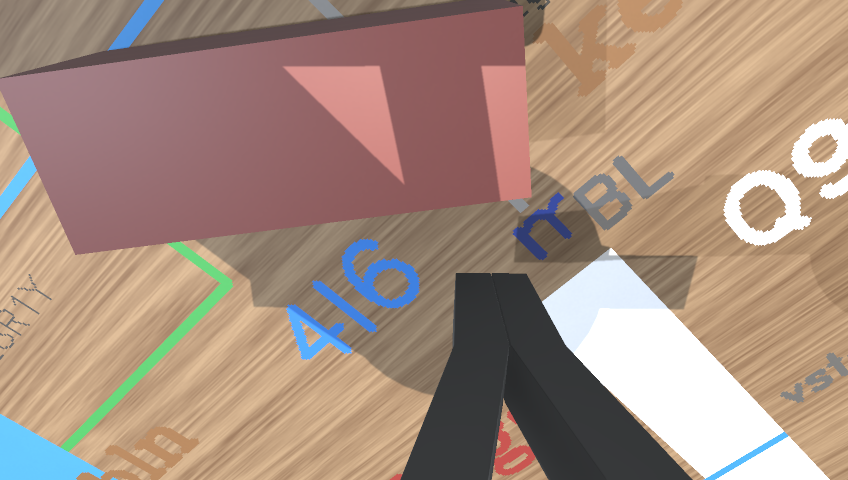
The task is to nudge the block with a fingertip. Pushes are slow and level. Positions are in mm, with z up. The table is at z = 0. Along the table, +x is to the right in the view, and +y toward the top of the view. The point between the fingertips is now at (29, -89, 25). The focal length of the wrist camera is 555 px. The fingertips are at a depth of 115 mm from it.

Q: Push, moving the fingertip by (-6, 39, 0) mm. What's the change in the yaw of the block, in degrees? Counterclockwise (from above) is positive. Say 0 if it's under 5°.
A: 23
